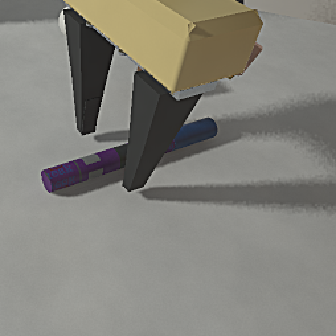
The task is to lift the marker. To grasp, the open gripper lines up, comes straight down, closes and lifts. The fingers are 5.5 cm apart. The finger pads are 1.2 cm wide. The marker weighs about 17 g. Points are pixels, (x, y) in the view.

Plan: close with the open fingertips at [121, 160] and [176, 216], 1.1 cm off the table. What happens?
A finger hits the marker on the way in.
